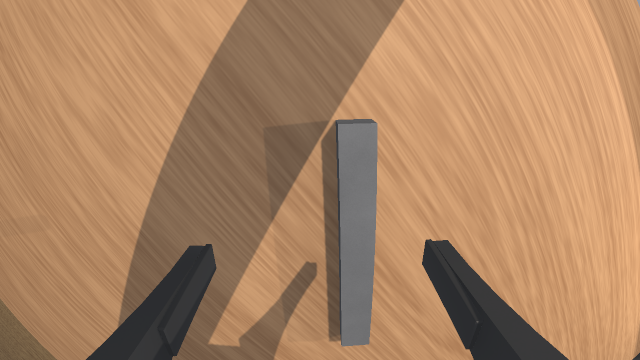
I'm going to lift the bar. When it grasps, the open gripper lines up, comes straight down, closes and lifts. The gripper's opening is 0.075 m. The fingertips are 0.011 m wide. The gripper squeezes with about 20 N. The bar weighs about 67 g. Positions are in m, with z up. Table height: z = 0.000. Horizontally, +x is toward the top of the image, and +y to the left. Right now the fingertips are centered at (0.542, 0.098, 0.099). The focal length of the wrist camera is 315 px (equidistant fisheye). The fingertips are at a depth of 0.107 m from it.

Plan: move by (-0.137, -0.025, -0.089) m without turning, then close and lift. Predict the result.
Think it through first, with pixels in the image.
Open fingertips: (302, 339) and (393, 334)
Their height above the table: 0.010 m
Way in: clear.
The fingers overlap it by 0.010 m from their tips.
Width at the pads: 0.021 m
Once gripped, the pads press on it head-on.
Weight: about 67 g
Center of mass: (356, 249), 0.084 m horizontally from the middle of where it's gripped
The pads can hold that.
Answer: It's held firmly, and lifts cleanly.

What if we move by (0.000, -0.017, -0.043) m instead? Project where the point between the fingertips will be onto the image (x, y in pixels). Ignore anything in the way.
(354, 207)

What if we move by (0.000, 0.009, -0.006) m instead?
(293, 248)

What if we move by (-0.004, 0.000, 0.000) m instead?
(318, 265)

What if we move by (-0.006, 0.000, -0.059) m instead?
(317, 206)

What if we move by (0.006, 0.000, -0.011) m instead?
(318, 227)

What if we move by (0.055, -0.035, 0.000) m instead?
(431, 97)

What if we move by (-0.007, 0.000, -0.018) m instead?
(318, 248)

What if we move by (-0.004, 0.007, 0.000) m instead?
(300, 265)
